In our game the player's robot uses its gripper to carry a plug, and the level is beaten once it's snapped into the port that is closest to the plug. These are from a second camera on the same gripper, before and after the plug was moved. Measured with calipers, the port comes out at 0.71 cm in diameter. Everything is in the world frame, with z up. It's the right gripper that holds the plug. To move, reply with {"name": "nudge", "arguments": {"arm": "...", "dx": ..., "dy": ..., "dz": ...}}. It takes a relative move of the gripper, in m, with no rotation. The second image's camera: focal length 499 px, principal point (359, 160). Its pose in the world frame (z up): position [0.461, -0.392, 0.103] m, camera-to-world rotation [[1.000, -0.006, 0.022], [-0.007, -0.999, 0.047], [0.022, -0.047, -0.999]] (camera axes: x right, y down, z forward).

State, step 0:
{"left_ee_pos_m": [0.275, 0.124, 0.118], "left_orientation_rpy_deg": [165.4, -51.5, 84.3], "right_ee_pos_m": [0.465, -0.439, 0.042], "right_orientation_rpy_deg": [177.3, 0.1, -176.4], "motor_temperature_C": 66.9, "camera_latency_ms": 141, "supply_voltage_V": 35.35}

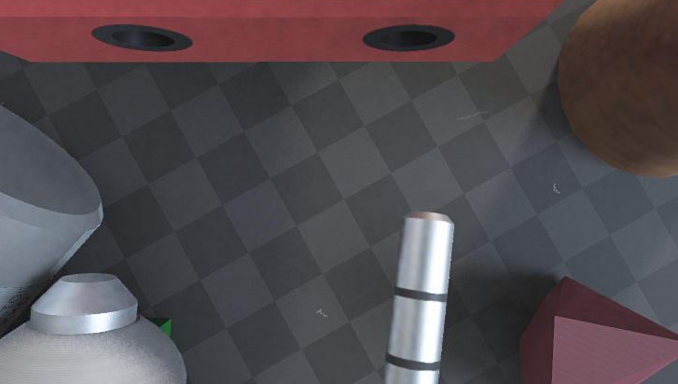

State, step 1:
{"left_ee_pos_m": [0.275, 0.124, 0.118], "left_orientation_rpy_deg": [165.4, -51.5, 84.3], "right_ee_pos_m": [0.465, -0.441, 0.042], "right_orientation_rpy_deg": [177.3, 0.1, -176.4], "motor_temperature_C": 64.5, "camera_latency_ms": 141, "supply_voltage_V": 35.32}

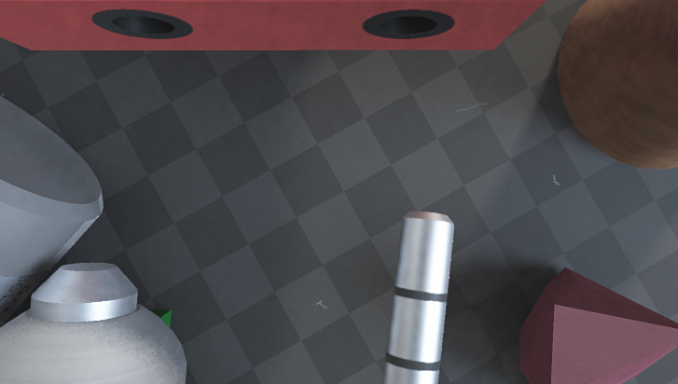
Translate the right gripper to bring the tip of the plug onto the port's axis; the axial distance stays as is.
{"name": "nudge", "arguments": {"arm": "right", "dx": -0.002, "dy": 0.000, "dz": 0.000}}
